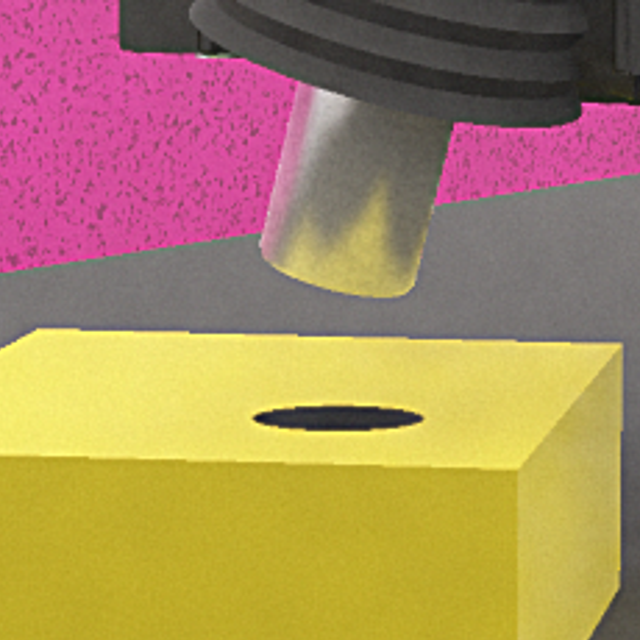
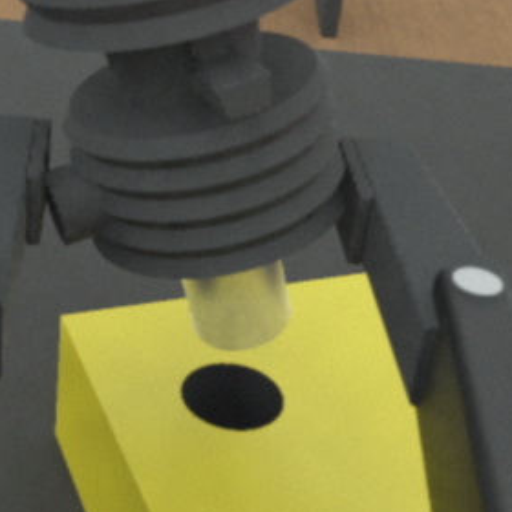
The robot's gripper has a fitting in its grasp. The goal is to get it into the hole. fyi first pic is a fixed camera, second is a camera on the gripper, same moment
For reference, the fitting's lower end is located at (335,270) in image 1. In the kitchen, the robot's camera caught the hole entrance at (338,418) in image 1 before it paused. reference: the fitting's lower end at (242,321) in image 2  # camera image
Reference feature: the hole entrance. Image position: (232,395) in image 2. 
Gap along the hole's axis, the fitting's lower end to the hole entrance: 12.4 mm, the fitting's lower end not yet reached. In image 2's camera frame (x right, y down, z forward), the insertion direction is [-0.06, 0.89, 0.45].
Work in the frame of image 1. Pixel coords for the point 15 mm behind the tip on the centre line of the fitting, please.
(378,97)
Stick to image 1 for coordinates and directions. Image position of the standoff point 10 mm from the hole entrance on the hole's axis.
(337,299)
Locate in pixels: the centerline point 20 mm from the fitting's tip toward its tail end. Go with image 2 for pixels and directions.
(215,193)
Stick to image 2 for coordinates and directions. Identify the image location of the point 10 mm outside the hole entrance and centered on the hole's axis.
(240,337)
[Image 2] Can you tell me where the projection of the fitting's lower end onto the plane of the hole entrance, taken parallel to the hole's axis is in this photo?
(232,394)
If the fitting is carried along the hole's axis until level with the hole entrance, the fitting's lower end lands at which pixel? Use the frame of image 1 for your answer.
(336,418)
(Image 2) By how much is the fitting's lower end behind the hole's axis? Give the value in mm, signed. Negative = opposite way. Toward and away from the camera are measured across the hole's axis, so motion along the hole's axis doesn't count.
0.2
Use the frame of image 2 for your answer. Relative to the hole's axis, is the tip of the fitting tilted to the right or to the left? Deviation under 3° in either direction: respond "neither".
Right
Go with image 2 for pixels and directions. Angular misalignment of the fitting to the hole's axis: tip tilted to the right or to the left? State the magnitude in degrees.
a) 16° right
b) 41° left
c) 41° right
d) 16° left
a
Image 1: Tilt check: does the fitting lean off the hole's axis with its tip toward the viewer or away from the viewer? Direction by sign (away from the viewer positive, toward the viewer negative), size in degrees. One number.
9
